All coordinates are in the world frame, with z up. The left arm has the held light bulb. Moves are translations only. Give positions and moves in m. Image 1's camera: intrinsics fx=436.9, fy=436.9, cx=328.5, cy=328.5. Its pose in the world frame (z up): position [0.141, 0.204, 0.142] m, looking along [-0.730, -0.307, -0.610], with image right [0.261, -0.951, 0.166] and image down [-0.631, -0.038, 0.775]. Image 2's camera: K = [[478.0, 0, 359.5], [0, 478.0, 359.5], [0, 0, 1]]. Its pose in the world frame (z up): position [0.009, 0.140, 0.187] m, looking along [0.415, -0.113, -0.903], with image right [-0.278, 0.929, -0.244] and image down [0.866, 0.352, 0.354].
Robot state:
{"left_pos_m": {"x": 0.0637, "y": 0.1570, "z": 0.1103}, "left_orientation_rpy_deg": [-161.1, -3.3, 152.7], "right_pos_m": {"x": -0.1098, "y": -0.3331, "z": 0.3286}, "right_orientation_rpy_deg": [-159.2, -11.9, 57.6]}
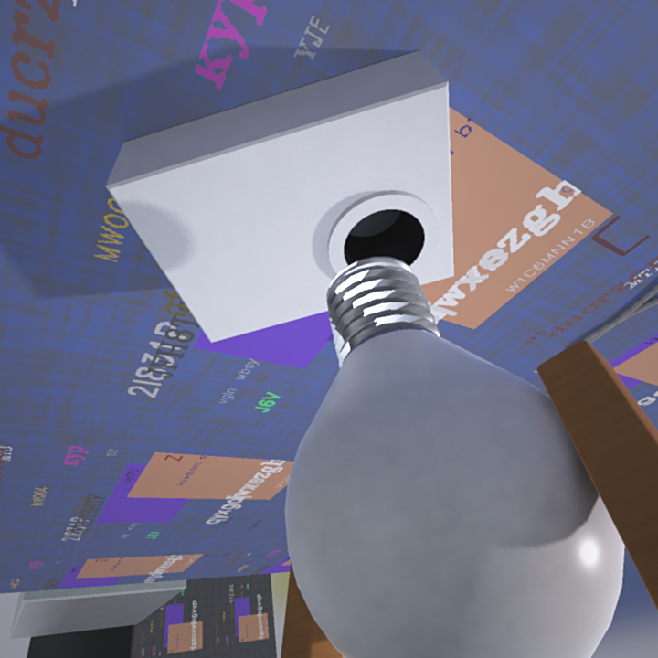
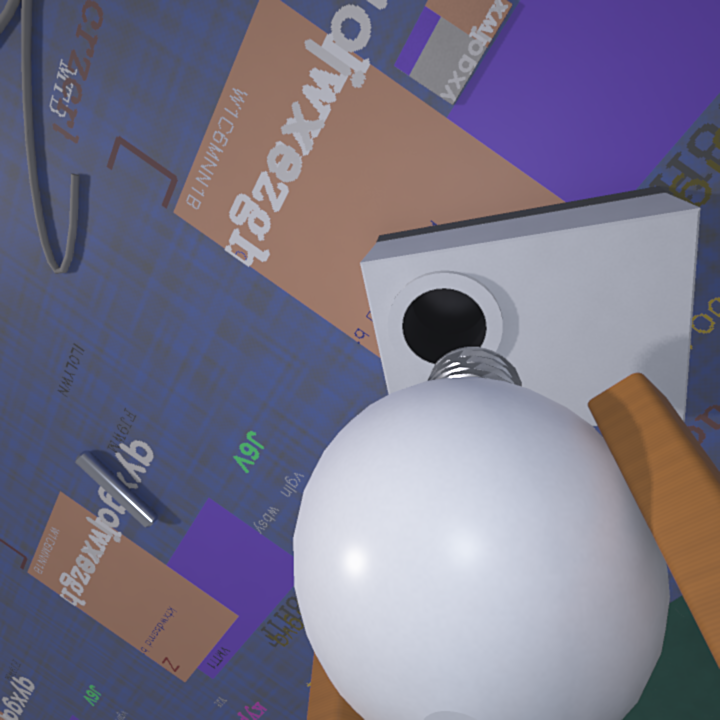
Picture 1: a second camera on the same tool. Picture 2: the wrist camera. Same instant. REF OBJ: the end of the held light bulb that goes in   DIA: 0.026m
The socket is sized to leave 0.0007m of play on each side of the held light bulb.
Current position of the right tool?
{"x": -0.1098, "y": -0.3331, "z": 0.3286}
